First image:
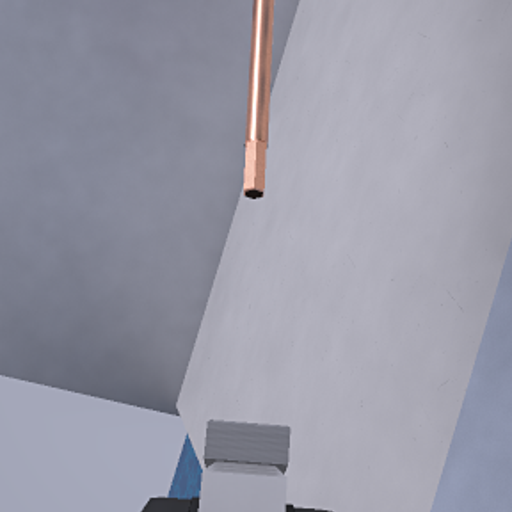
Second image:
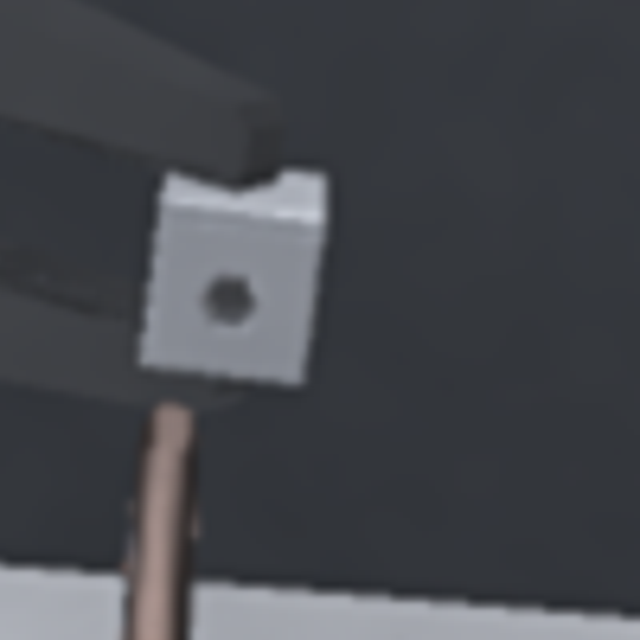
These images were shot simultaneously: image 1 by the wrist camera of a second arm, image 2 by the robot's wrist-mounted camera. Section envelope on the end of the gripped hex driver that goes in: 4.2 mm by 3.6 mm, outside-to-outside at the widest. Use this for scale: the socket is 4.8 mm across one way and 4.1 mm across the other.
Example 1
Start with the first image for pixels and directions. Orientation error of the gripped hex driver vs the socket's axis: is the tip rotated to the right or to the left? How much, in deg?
Right, 1.9 deg
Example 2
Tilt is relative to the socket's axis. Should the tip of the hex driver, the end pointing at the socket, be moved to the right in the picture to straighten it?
No
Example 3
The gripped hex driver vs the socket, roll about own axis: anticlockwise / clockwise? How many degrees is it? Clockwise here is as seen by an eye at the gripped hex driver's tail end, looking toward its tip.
Unclear from this view: somewhere between 20.0 deg clockwise and 10.0 deg anticlockwise. I'd look again from closer, or from another side.
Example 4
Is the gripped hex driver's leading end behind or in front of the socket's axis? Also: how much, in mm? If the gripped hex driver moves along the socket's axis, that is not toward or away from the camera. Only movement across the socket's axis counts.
In front, 3.4 mm
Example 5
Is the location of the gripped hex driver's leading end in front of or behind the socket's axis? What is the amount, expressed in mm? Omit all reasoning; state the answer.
In front, 3.4 mm
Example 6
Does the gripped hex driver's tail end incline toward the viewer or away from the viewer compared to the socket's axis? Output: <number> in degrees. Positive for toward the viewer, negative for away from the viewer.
-1.3
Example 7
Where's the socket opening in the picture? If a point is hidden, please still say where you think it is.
(248, 431)
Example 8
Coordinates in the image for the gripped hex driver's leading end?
(253, 194)
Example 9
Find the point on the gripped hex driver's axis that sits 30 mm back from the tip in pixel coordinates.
(260, 55)
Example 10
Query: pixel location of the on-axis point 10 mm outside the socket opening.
(253, 371)
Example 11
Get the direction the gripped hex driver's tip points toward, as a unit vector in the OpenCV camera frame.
[-0.04, 0.93, -0.37]
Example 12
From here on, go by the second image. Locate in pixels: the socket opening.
(231, 303)
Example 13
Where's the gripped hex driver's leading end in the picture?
(170, 430)
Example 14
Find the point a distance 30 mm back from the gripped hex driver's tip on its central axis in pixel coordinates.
(160, 580)
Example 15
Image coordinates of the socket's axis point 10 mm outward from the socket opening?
(228, 338)
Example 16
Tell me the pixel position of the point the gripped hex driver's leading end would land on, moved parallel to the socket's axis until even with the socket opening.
(194, 270)
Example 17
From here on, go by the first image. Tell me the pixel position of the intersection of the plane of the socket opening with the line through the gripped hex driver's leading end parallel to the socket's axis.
(233, 425)
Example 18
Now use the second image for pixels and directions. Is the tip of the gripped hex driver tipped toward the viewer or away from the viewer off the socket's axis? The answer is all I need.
Away
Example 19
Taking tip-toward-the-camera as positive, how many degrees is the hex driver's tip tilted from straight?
-1.9 degrees
